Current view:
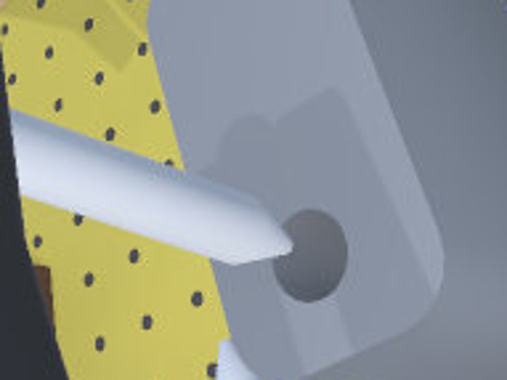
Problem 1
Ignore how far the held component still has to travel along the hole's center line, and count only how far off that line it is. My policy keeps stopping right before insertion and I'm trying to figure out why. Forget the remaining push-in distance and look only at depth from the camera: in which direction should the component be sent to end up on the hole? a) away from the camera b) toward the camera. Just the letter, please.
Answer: a

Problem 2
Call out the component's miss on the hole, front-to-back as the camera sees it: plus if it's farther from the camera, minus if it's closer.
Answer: -3 mm

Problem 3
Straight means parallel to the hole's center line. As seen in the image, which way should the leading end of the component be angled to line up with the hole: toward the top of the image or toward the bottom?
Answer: top

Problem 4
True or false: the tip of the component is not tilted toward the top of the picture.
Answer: True

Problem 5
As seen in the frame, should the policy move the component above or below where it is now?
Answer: Below

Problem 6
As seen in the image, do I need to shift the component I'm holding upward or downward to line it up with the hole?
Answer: downward

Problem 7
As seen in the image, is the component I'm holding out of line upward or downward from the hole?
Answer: upward

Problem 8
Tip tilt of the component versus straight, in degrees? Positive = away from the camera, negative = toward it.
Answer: -6°
